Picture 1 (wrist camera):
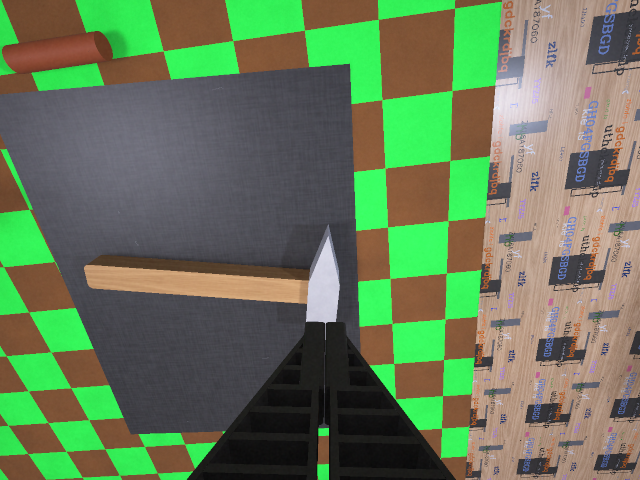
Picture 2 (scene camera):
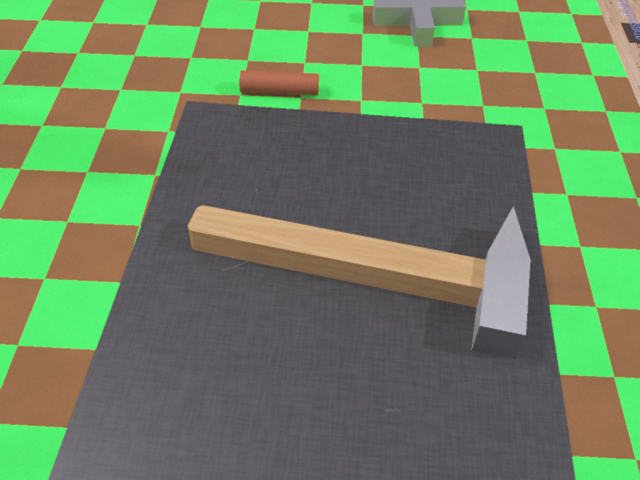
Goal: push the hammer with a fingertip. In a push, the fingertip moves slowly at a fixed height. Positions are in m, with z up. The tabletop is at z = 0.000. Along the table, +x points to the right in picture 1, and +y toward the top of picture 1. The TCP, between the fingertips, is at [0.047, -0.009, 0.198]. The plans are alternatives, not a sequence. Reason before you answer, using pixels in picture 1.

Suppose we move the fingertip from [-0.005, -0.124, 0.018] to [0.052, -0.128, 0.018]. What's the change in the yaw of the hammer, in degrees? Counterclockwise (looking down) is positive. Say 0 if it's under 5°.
Center of mass: [309, 291]
Path: [274, 308] to [330, 312]
Looking along the push, its line passes 0.021 m right of the center of mass.
Pushing on the right turns it counterclockwise.
Answer: 26

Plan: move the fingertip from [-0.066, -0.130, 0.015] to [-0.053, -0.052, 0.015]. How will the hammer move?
Center of mass: [309, 291]
Path: [214, 311] to [218, 241]
Looking along the push, its line passes 0.091 m left of the center of mass.
Pushing on the left turns it clockwise.
Answer: It slides, and turns clockwise by about 35° (seen from above).

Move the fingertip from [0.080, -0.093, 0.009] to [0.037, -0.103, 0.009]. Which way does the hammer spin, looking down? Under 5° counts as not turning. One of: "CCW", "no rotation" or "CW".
Center of mass: [309, 291]
Path: [359, 278] to [316, 286]
Looking along the push, its line passes 0.001 m right of the center of mass.
That leaves almost no lever to turn it.
Answer: no rotation

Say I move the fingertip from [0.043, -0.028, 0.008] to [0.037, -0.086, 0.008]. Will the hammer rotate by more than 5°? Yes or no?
Center of mass: [309, 291]
Path: [322, 215] to [316, 271]
Looking along the push, its line passes 0.005 m left of the center of mass.
Pushing on the left turns it clockwise.
Answer: Yes

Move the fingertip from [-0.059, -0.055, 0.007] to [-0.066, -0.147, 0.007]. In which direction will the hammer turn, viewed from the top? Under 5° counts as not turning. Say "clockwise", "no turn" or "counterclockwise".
Center of mass: [309, 291]
Path: [214, 241] to [219, 320]
Looking along the push, its line passes 0.093 m right of the center of mass.
Pushing on the right turns it counterclockwise.
Answer: counterclockwise

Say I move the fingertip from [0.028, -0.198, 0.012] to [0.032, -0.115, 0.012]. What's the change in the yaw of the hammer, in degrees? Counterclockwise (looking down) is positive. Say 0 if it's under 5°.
Center of mass: [309, 291]
Path: [308, 362] to [310, 299]
Looking along the push, its line passes 0.001 m right of the center of mass.
That leaves almost no lever to turn it.
Answer: 0

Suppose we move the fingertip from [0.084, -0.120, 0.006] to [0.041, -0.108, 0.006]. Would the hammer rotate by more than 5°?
Center of mass: [309, 291]
Path: [362, 300] to [319, 289]
Looking along the push, its line passes 0.001 m right of the center of mass.
That leaves almost no lever to turn it.
Answer: No

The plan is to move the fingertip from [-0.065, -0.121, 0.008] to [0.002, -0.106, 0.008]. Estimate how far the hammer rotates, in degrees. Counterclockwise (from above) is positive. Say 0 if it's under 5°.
Center of mass: [309, 291]
Path: [217, 300] to [281, 288]
Looking along the push, its line passes 0.005 m left of the center of mass.
Pushing on the left turns it clockwise.
Answer: -18
